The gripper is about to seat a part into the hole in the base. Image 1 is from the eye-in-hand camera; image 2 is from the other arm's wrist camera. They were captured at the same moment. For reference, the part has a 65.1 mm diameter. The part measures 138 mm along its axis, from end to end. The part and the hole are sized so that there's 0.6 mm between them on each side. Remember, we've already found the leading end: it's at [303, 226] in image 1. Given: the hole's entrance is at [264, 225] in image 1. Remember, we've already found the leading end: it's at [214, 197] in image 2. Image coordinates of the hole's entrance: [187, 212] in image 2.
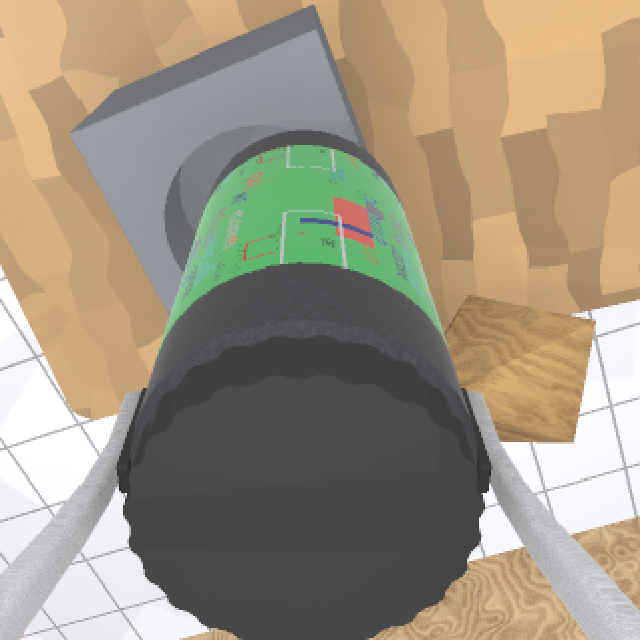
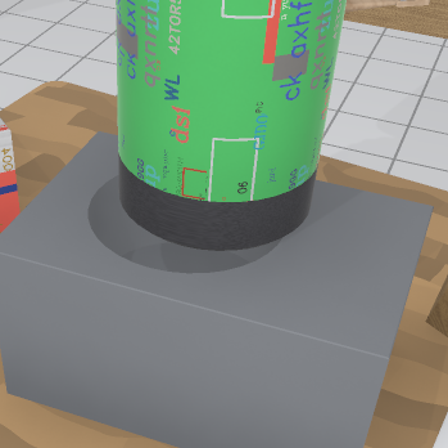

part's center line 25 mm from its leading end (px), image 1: [303, 257]
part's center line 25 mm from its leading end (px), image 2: [219, 129]

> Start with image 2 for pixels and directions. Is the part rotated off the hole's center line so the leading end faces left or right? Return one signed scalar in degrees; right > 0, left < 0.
0
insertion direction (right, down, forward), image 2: [-0.03, 0.72, 0.70]
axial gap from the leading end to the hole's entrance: 0.1 mm
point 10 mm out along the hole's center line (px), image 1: [263, 236]
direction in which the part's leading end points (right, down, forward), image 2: [-0.03, 0.72, 0.70]
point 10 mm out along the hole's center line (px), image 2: [189, 186]
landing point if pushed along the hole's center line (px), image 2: [214, 198]

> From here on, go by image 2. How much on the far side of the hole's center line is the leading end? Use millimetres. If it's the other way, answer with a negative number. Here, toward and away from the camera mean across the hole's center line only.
9.8
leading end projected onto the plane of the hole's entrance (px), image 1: [303, 226]

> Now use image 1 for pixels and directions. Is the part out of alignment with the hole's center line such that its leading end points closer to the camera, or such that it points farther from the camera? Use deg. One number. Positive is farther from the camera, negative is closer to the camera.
0
